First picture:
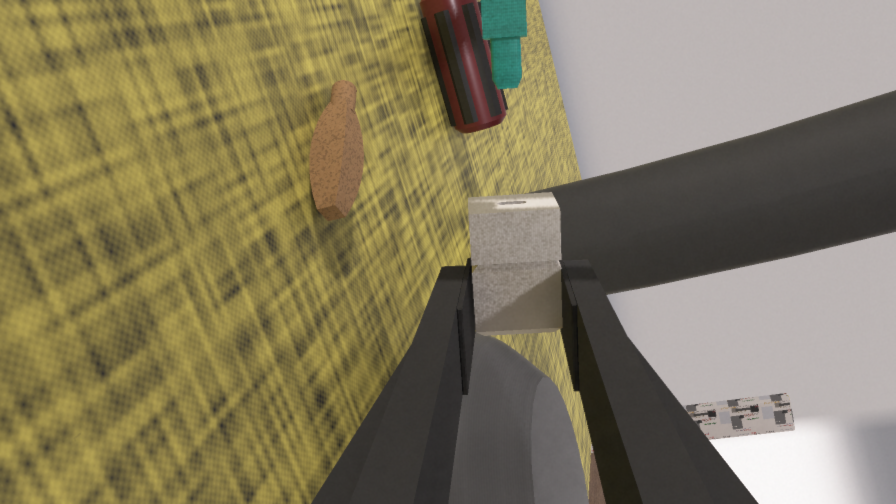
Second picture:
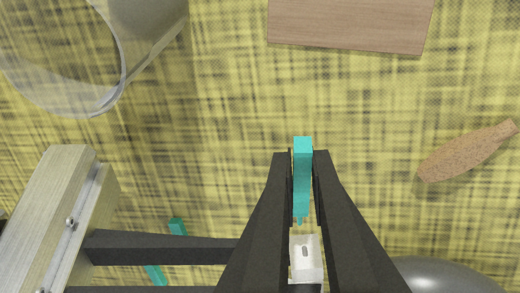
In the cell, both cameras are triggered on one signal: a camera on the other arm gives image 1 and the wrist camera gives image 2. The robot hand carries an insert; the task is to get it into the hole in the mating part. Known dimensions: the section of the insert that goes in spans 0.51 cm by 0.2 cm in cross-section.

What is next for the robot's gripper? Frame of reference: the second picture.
Swing the insert's back end 4.0° left, pivoting on its tip. Turn it 3.7° counterclockwise, as seen from its back end. Shift the insert 1.3 mm right. Then guide it straight in.

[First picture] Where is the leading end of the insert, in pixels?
[507, 88]

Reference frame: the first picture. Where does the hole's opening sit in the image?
[511, 202]

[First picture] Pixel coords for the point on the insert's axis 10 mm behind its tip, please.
[504, 28]

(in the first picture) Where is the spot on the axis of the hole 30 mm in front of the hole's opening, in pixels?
[504, 31]

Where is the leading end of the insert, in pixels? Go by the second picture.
[299, 222]

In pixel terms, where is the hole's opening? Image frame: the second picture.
[304, 251]

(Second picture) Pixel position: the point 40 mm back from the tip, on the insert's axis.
[302, 145]

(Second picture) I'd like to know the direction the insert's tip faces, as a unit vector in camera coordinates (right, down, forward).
[0.04, 0.72, 0.69]

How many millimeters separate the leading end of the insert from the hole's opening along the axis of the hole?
20.6 mm

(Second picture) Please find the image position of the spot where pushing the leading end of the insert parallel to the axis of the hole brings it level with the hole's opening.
[301, 251]

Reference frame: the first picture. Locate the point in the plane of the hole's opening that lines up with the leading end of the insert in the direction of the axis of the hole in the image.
[512, 204]
